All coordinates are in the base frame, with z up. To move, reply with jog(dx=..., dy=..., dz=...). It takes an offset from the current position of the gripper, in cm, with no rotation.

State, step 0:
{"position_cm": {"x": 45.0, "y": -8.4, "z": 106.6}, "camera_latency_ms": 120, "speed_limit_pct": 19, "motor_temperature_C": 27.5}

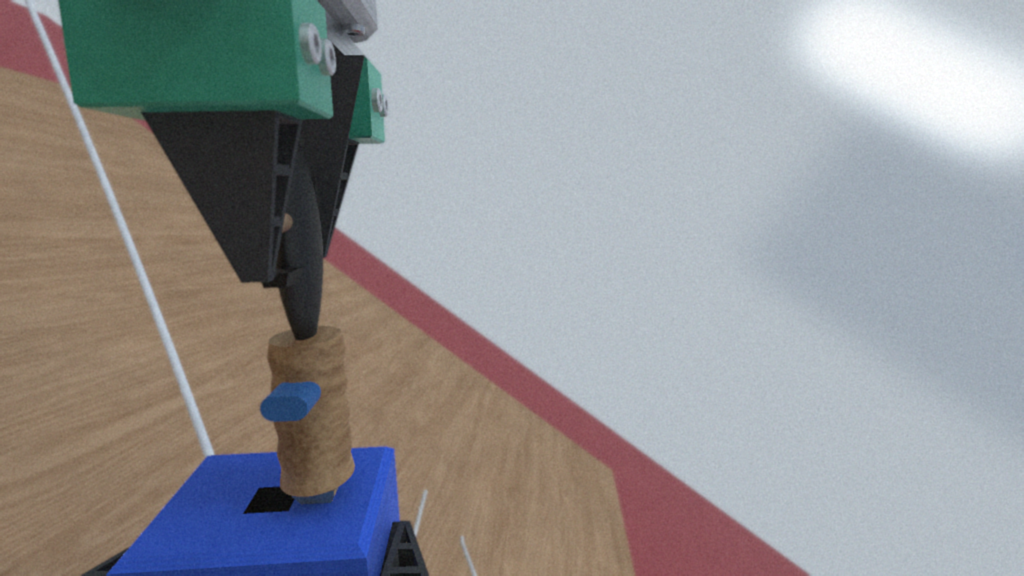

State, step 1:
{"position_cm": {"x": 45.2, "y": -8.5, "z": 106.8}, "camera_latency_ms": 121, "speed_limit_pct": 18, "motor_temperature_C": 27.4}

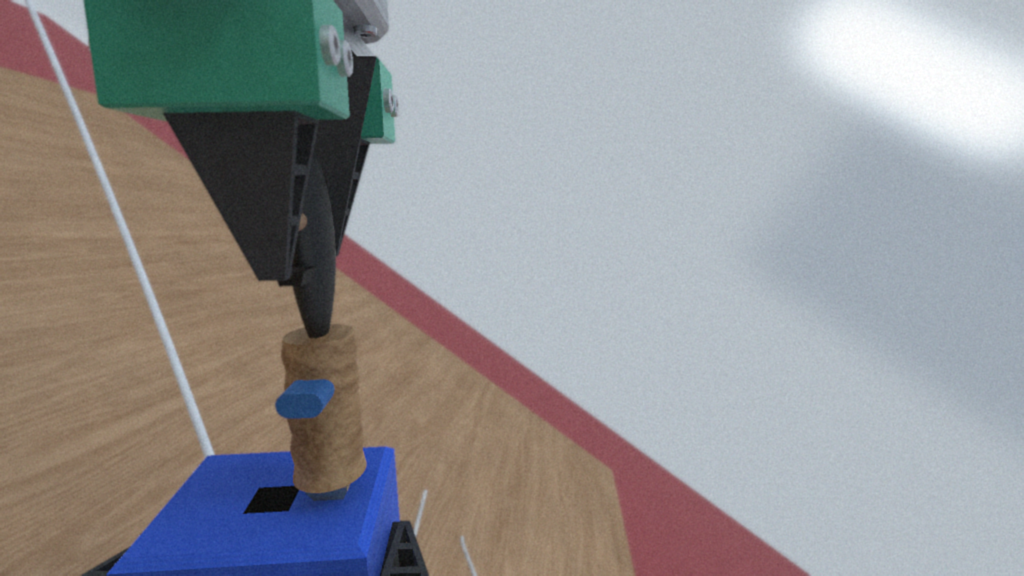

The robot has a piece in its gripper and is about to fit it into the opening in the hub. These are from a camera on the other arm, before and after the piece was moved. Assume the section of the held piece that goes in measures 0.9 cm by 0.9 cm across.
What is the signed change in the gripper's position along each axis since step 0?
{"x": 0.2, "y": -0.1, "z": 0.2}
